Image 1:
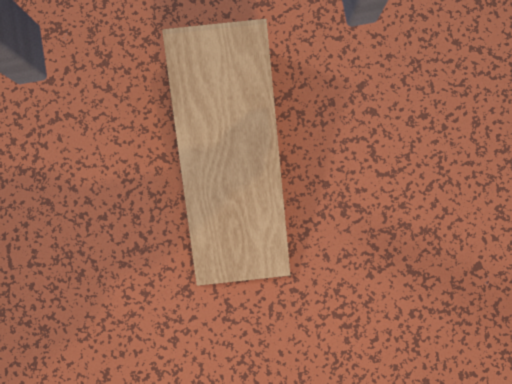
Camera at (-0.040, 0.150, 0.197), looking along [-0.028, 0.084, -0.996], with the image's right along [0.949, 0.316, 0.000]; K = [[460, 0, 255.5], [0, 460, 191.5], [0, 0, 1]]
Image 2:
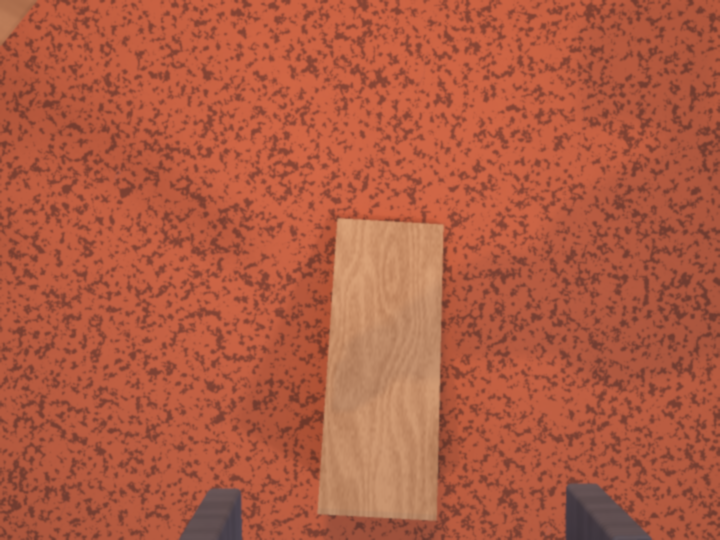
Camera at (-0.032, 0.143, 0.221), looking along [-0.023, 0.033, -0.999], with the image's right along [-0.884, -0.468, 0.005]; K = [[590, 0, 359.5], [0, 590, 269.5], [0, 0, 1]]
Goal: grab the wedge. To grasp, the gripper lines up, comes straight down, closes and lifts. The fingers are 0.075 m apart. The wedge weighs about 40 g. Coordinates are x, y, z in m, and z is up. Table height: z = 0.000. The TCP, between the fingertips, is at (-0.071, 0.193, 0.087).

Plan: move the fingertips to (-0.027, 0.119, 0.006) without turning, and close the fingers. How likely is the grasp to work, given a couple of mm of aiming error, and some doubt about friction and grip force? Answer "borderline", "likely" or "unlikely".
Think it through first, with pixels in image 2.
Open fingertips: (272, 182) and (479, 180)
Their height above the table: 0.006 m
Way in: clear.
Between the pads: nothing. They close 0.017 m to the side of it.
Answer: unlikely

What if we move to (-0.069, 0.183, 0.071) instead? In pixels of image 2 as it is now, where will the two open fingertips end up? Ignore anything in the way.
(265, 449) and (556, 445)

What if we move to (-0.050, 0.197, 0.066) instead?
(180, 459) and (461, 455)

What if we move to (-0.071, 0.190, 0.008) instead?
(288, 410) and (493, 407)

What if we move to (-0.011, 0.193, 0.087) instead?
(9, 398) and (336, 394)

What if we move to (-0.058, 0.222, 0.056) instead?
(176, 536) and (440, 532)

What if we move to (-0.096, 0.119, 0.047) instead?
(459, 275) and (711, 272)
